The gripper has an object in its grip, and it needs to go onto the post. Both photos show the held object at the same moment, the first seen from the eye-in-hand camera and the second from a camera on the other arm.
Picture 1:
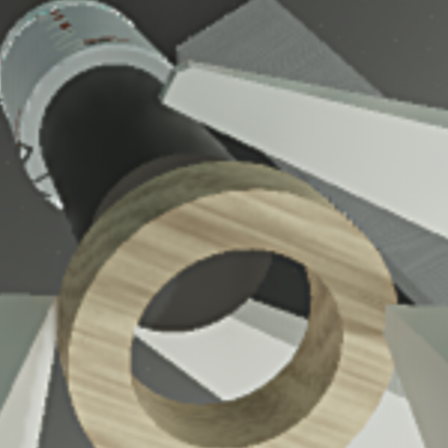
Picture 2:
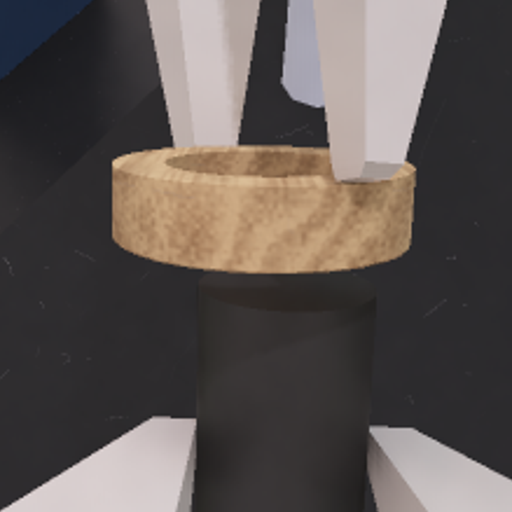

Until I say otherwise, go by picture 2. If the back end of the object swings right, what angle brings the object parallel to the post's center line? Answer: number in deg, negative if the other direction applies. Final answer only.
0.0
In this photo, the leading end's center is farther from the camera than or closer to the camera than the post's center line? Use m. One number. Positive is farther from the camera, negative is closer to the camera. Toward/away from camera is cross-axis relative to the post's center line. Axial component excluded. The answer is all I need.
-0.0044
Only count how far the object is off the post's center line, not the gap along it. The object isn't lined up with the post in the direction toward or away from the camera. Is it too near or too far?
Too near
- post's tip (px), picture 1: (182, 245)
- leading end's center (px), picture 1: (212, 311)
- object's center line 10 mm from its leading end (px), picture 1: (237, 351)
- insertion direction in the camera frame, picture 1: [-0.15, -0.24, 0.96]
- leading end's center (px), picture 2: (258, 236)
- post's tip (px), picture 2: (286, 285)
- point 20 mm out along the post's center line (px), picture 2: (291, 144)
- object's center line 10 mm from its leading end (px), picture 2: (260, 163)
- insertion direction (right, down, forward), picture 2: [0.00, 0.98, 0.22]
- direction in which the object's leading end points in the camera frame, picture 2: [0.00, 0.98, 0.22]
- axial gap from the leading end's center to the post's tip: 0.0080 m
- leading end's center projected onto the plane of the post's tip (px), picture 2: (256, 292)
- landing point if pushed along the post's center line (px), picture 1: (195, 283)
